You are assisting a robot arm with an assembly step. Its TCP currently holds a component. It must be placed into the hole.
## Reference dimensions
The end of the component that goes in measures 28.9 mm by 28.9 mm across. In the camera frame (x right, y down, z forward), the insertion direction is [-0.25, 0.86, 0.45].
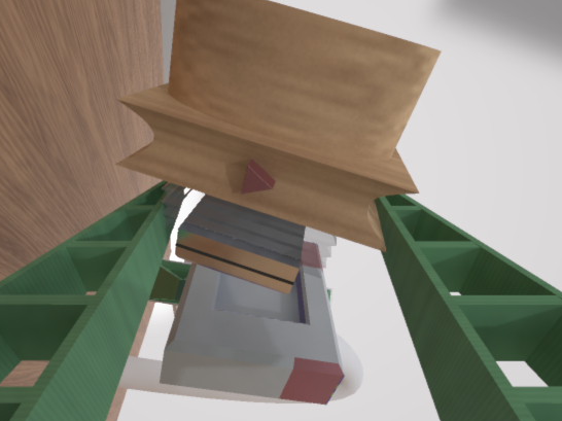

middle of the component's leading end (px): [245, 240]
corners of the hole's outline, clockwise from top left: [227, 242], [299, 256], [306, 321], [214, 306]
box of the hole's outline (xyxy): [214, 242, 306, 321]
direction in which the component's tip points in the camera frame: [-0.25, 0.86, 0.45]
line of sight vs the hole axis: 45 degrees
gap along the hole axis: 25.0 mm
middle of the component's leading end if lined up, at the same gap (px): [280, 222]
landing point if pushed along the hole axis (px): [229, 300]
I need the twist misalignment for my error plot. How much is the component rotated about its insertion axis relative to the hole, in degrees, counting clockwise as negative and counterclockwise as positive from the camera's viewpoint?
-11°
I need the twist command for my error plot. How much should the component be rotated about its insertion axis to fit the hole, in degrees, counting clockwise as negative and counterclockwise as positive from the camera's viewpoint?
11°
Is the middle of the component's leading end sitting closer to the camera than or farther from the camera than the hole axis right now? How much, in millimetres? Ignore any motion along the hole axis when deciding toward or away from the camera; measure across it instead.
closer, 13.2 mm
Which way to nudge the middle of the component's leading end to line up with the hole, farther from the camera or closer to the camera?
farther
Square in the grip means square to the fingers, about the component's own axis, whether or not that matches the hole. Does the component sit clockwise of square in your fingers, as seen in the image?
Yes
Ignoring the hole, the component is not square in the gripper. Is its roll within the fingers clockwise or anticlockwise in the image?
Clockwise
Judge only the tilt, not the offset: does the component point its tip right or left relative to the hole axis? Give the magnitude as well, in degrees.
0 degrees
